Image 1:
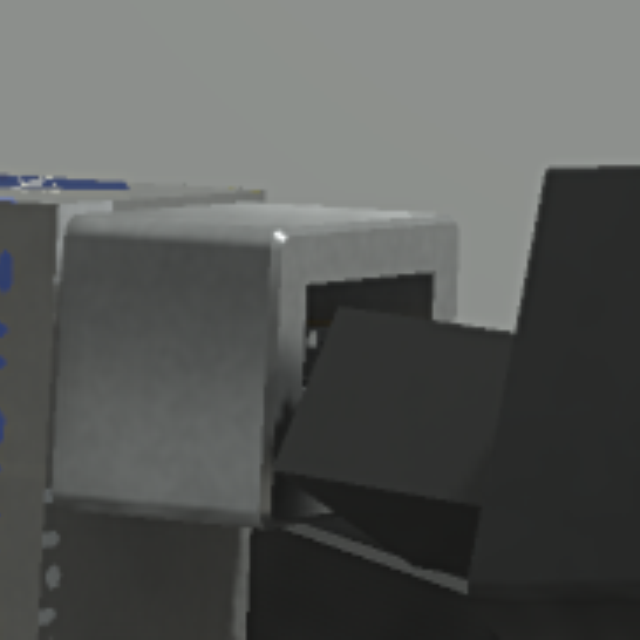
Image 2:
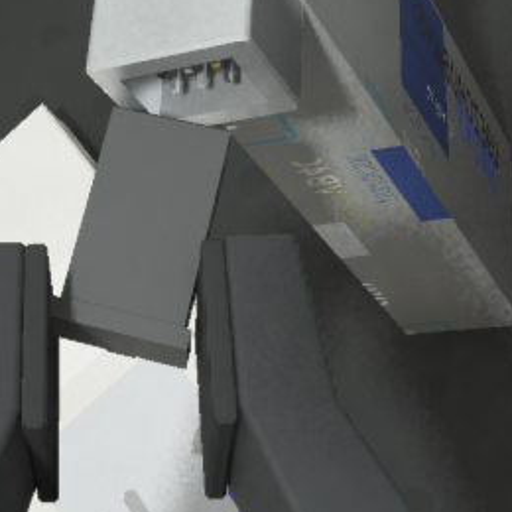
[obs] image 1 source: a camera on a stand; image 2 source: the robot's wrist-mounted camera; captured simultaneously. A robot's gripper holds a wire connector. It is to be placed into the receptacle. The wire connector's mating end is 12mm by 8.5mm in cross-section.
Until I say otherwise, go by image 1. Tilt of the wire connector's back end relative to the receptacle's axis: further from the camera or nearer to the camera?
Nearer
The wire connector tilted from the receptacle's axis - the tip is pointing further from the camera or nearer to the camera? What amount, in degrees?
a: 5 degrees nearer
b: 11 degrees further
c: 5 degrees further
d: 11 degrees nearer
b
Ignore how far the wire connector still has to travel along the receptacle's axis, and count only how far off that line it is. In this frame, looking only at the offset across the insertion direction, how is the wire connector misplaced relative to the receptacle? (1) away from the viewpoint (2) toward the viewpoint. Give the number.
2
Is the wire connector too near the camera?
Yes
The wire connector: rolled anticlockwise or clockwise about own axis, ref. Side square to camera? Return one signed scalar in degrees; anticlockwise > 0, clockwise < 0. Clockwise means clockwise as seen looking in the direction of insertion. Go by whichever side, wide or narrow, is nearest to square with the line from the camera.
-17
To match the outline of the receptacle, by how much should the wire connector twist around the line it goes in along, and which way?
Anticlockwise, 27°.
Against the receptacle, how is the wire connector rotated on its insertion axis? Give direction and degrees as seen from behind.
Clockwise 27°
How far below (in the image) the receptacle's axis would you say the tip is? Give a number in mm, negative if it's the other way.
3.4
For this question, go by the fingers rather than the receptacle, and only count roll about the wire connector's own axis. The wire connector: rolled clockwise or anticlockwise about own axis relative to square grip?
Anticlockwise
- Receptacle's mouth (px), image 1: [368, 367]
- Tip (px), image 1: [372, 437]
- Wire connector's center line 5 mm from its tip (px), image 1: [448, 449]
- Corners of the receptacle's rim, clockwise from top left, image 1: [306, 284], [434, 271], [427, 447], [298, 468]
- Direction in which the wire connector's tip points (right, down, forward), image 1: [-0.80, 0.01, 0.60]
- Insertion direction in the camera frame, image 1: [-0.91, 0.02, 0.42]
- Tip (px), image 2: [172, 132]
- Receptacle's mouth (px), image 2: [193, 91]
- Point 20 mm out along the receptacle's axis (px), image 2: [180, 275]
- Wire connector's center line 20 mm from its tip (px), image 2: [124, 318]
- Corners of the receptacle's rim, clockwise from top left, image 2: [119, 80], [232, 57], [267, 102], [158, 121]
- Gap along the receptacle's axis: 2.6 mm
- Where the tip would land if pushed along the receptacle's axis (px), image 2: [174, 111]
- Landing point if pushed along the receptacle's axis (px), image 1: [327, 433]
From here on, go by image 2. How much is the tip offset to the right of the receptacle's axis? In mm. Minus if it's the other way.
-1.8
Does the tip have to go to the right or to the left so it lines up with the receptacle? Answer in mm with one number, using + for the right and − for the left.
1.8
